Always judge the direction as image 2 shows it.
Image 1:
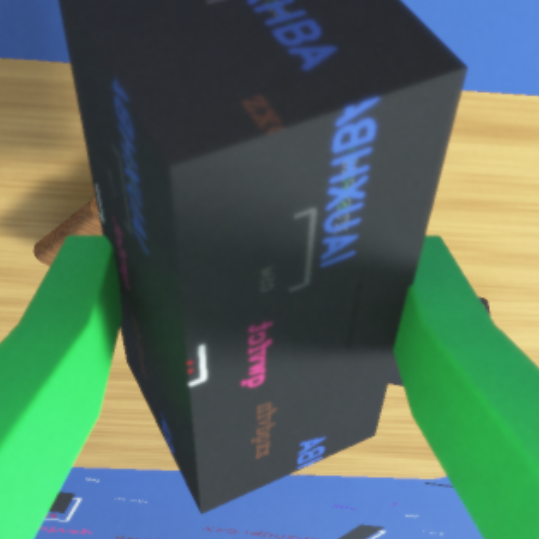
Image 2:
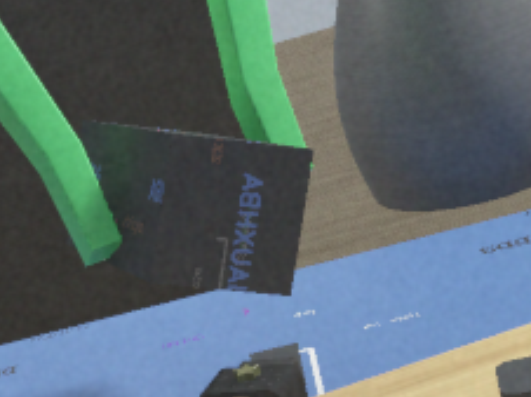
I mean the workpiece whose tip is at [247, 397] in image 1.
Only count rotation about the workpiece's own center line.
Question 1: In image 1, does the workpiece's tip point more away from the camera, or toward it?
away

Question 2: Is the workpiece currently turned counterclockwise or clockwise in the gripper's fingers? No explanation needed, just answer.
clockwise
